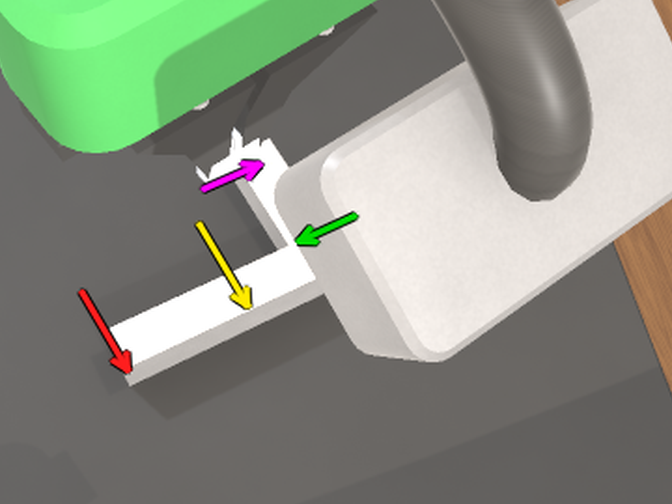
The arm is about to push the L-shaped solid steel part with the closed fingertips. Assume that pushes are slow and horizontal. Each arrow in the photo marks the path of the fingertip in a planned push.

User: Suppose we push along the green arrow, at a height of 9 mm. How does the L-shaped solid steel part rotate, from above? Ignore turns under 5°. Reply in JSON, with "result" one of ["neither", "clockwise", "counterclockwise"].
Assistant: {"result": "neither"}
